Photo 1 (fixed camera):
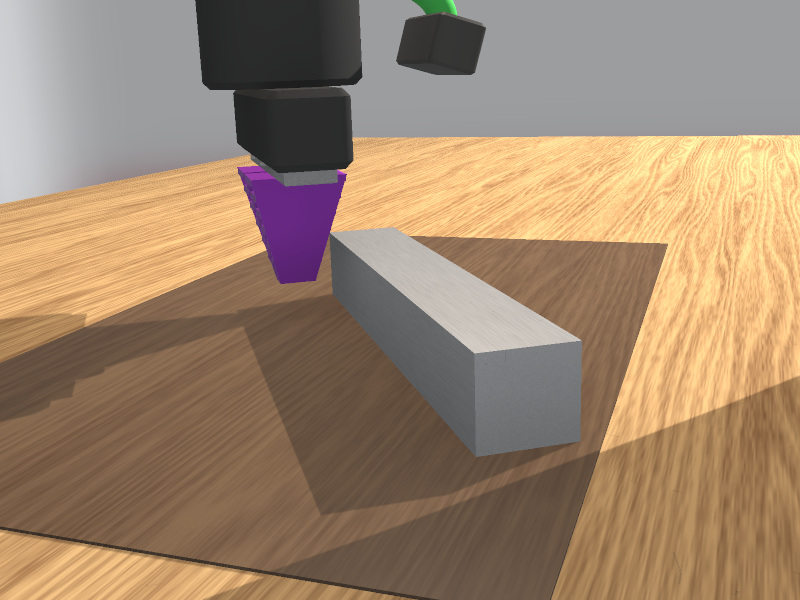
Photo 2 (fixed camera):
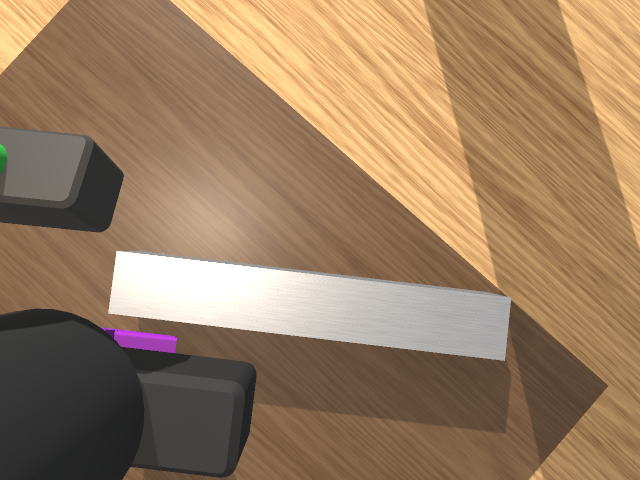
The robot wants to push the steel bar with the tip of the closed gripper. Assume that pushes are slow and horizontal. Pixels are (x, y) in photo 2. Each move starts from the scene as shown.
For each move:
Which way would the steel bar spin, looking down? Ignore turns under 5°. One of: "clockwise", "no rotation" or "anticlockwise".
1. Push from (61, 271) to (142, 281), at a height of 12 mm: no rotation
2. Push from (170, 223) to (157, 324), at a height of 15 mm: anticlockwise
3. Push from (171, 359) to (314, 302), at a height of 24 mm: clockwise
